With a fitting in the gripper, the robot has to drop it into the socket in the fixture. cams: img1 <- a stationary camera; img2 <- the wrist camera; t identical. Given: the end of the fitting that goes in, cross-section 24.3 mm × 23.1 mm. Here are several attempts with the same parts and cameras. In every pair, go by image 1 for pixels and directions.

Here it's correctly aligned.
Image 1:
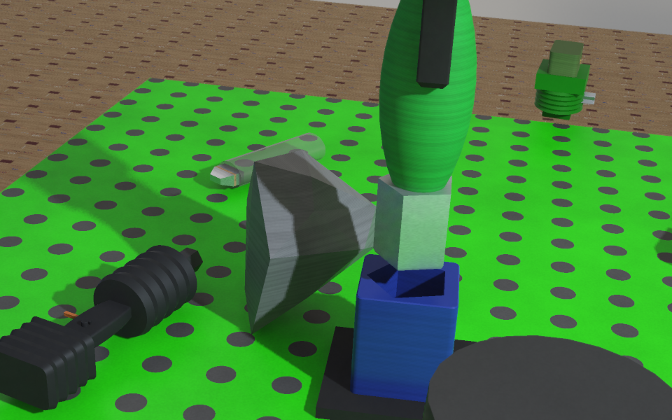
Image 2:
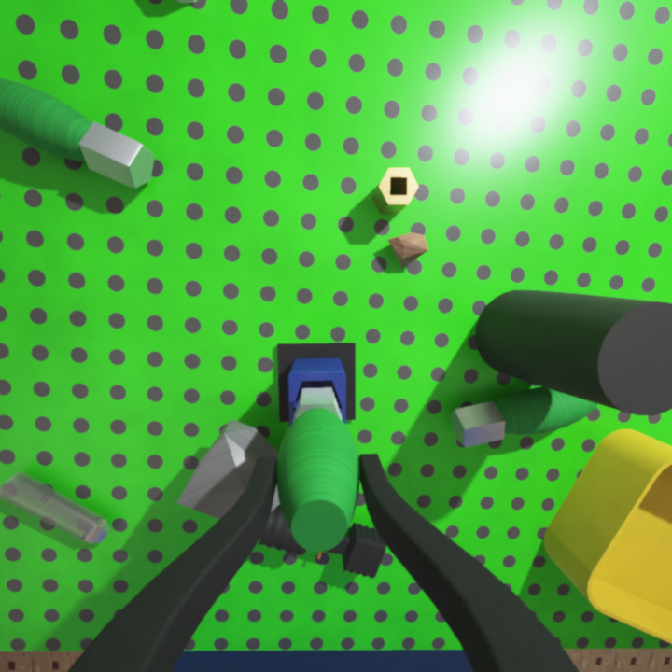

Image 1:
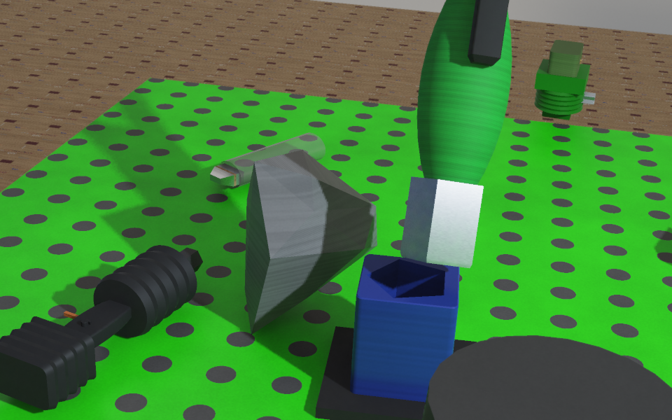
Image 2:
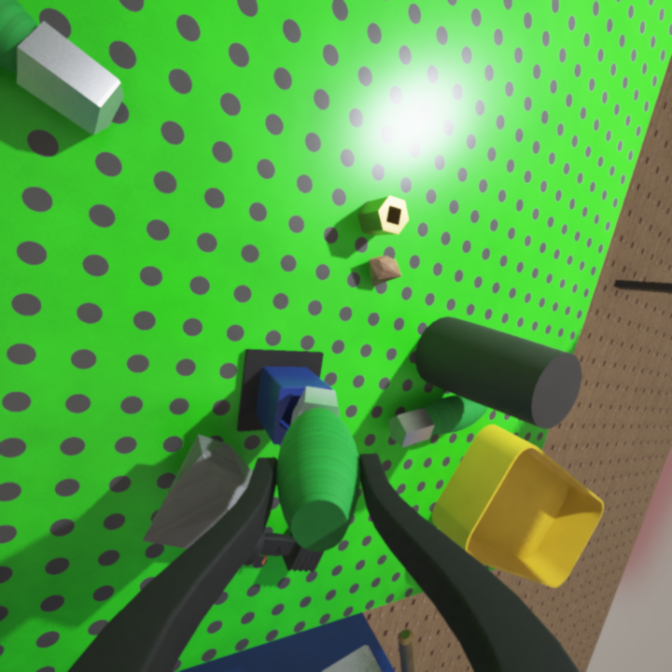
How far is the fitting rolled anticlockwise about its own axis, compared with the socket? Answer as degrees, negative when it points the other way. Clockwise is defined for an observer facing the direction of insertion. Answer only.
-1

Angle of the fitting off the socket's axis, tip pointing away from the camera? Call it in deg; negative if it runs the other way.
-24

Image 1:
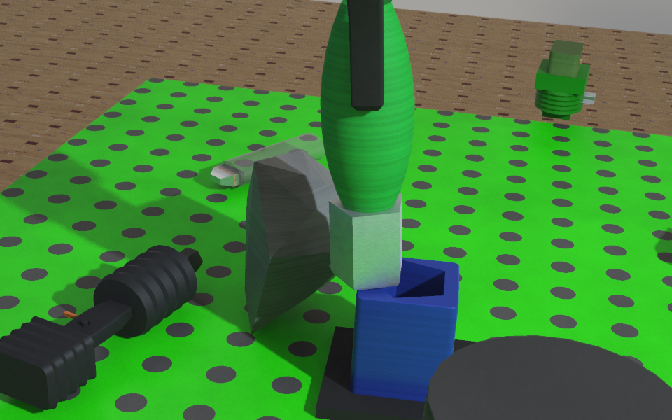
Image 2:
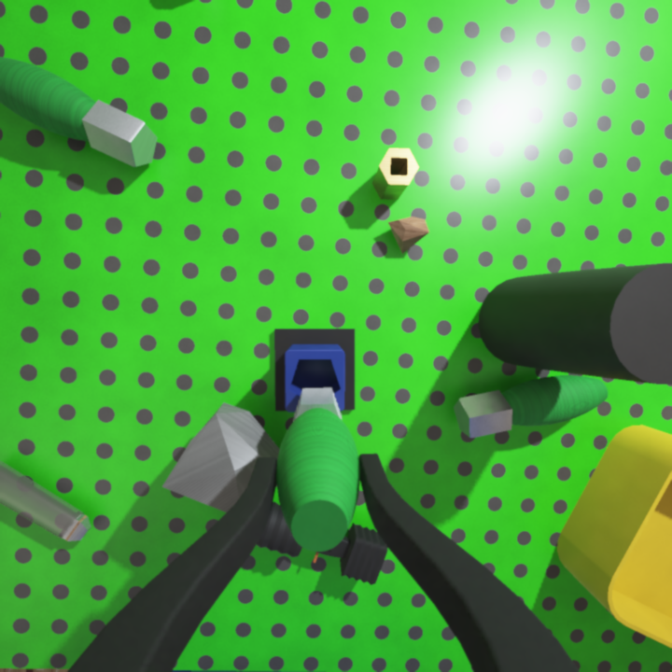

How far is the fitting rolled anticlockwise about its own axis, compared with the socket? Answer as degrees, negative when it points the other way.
1

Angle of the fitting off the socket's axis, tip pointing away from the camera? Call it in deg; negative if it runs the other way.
0

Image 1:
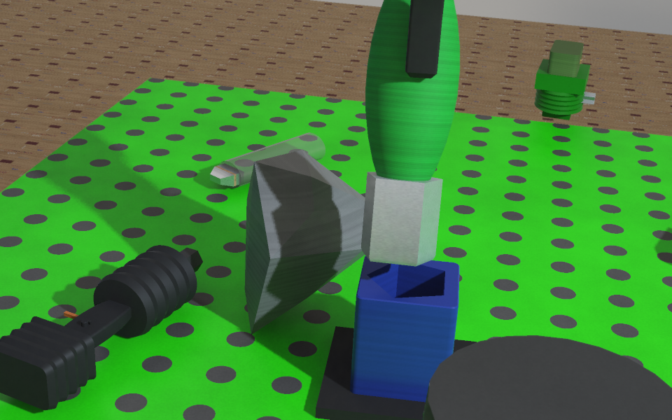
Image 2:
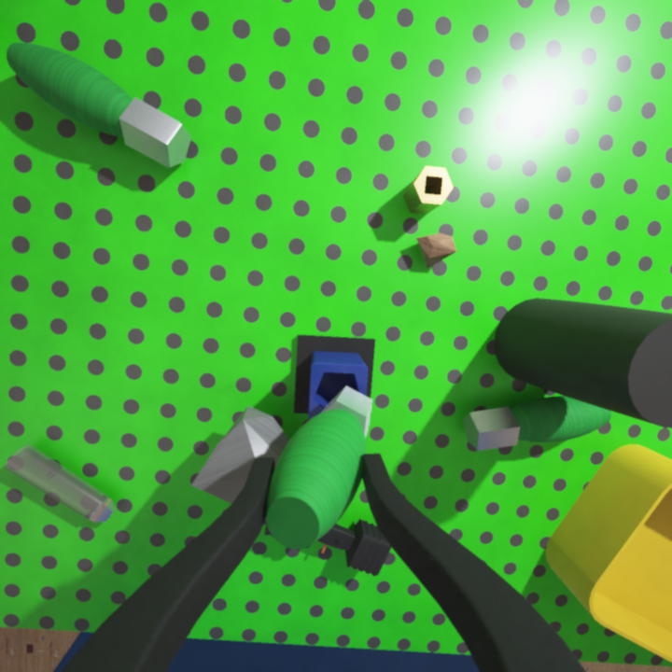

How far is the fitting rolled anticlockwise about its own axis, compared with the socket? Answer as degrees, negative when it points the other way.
-21

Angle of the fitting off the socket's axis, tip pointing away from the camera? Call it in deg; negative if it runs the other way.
-16
